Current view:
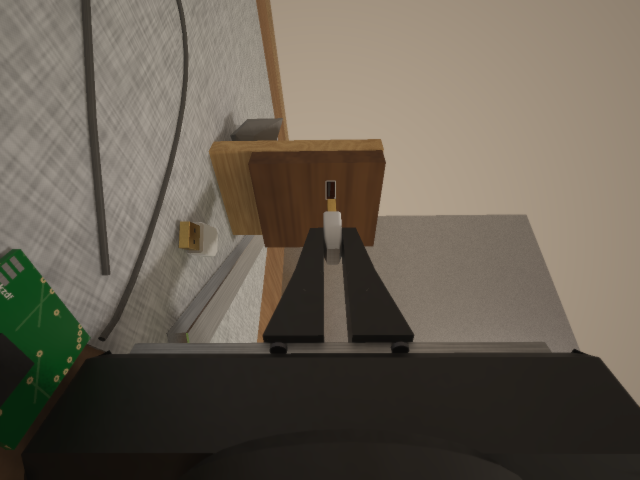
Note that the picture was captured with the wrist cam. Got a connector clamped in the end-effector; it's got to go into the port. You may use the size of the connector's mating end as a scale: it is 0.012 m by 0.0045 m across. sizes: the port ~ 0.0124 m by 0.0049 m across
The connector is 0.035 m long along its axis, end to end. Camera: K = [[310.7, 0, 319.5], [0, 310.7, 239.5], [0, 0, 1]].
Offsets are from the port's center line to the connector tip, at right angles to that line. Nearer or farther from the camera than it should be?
nearer
